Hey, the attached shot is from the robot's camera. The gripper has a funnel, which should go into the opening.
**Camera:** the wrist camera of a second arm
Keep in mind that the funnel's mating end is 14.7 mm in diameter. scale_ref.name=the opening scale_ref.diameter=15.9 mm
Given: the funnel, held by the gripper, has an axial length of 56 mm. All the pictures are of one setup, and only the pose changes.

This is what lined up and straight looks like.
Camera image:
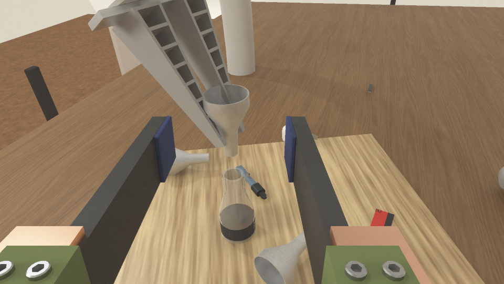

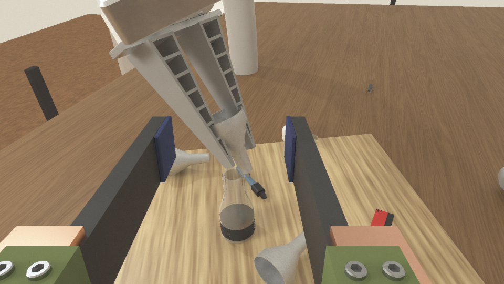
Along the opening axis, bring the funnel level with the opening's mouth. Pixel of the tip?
[246, 173]

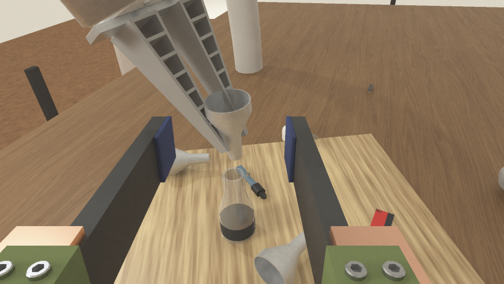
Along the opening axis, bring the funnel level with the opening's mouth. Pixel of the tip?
[237, 174]

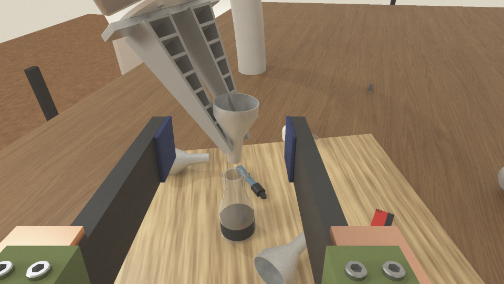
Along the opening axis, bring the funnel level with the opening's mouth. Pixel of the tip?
[235, 174]

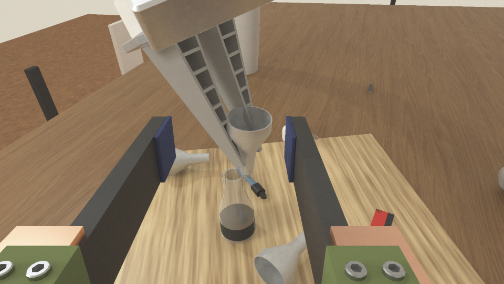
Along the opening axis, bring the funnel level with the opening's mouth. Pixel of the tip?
[247, 175]

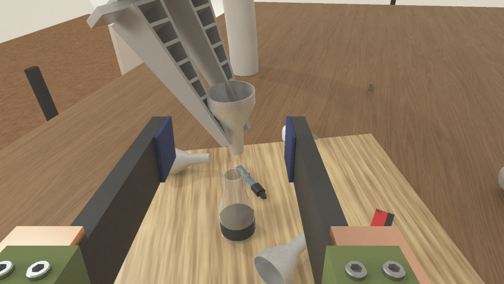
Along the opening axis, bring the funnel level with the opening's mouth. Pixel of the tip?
[239, 177]

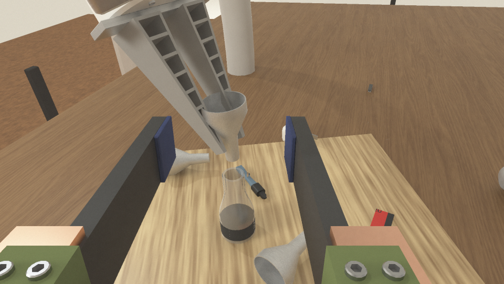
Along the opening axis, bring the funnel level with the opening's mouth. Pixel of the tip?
[234, 173]

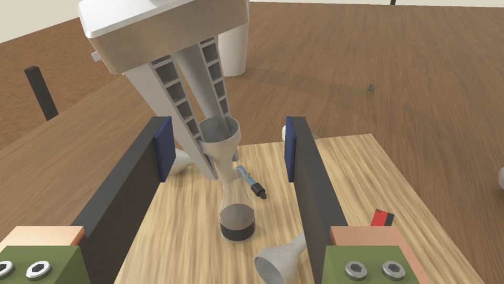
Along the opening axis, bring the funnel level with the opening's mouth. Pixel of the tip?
[227, 180]
